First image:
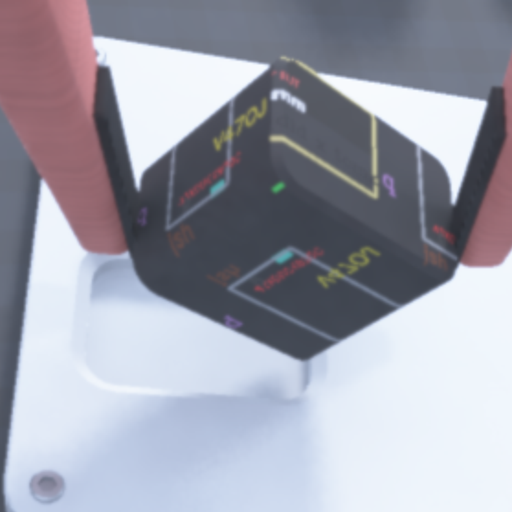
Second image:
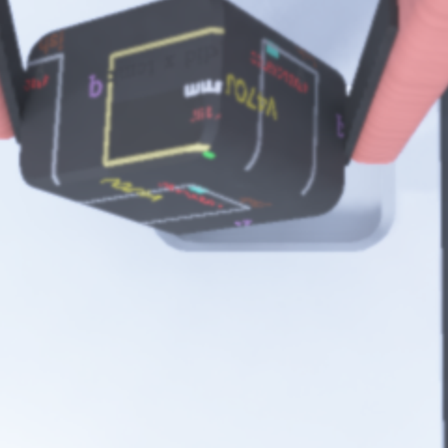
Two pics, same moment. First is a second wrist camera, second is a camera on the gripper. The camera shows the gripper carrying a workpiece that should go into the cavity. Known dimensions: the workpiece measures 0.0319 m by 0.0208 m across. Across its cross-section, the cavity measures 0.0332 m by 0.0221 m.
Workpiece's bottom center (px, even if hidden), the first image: (228, 269)
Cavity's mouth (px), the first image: (204, 321)
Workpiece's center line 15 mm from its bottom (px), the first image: (299, 221)
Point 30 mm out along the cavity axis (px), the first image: (233, 195)
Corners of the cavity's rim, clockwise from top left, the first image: (94, 247), (312, 272), (315, 396), (82, 375)
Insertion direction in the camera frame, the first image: [-0.27, 0.45, 0.85]
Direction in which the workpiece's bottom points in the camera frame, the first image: [-0.72, 0.34, 0.61]
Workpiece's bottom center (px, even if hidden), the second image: (252, 155)
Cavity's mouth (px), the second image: (272, 168)
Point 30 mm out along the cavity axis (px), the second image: (254, 96)
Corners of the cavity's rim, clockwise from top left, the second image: (165, 99), (382, 97), (382, 239), (161, 239)
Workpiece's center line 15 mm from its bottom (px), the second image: (185, 124)
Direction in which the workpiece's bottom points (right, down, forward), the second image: [0.56, 0.16, 0.81]
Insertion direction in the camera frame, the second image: [0.06, 0.18, 0.98]
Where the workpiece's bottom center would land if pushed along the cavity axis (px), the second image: (259, 179)
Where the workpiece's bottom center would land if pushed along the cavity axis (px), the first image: (217, 312)

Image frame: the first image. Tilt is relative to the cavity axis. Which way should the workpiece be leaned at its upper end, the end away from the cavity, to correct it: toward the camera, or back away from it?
Toward the camera

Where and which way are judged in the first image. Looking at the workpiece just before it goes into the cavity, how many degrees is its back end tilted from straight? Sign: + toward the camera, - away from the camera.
-5.1°

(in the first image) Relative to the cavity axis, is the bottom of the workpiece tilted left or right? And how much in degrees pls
29.9° left

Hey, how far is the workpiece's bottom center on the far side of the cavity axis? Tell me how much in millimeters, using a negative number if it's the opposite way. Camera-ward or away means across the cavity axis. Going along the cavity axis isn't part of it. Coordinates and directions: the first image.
2

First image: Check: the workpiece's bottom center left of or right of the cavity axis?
Right

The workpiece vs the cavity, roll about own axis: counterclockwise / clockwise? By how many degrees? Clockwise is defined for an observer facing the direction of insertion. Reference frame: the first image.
1.2° clockwise

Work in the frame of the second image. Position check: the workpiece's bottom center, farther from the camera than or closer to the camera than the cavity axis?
Closer
